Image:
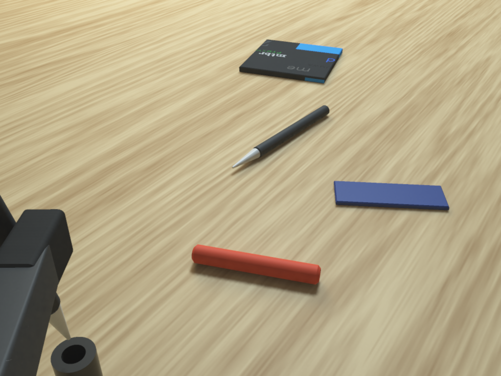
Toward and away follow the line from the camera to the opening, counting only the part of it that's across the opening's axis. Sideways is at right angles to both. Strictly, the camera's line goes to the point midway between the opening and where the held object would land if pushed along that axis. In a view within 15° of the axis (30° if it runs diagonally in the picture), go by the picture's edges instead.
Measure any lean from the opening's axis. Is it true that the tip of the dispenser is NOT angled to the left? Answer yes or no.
yes
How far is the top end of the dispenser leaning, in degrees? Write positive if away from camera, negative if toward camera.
-14°
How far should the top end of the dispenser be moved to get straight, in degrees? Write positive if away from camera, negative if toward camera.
+14°
